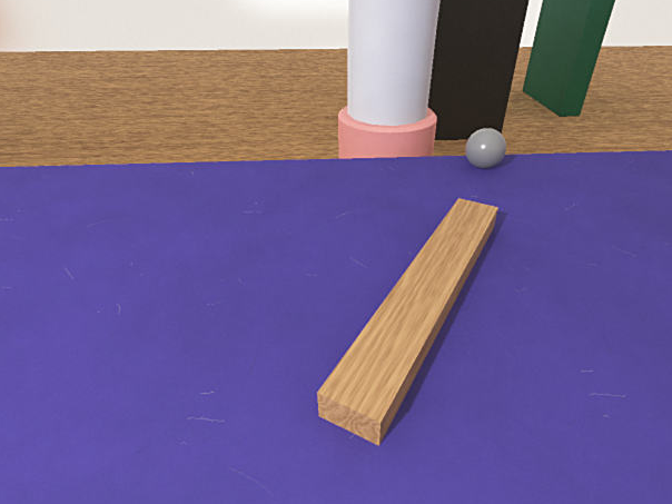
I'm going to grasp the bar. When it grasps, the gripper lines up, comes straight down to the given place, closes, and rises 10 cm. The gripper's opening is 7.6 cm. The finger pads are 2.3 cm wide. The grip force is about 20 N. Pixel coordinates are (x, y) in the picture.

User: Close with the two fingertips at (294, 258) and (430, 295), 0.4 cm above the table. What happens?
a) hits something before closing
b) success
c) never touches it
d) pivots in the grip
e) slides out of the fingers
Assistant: a
